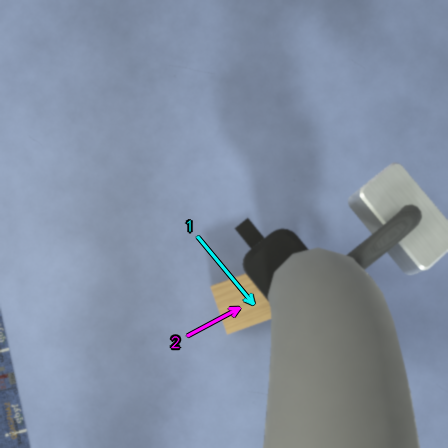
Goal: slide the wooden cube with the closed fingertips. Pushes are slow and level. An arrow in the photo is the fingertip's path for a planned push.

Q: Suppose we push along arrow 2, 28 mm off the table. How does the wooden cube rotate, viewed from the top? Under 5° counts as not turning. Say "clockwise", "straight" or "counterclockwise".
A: counterclockwise
